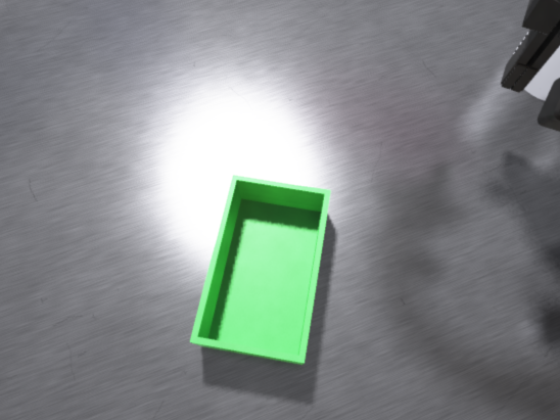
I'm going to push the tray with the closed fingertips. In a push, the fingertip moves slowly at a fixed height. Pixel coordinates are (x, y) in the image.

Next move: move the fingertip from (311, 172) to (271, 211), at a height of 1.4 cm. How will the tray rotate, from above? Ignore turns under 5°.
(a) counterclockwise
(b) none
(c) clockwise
a
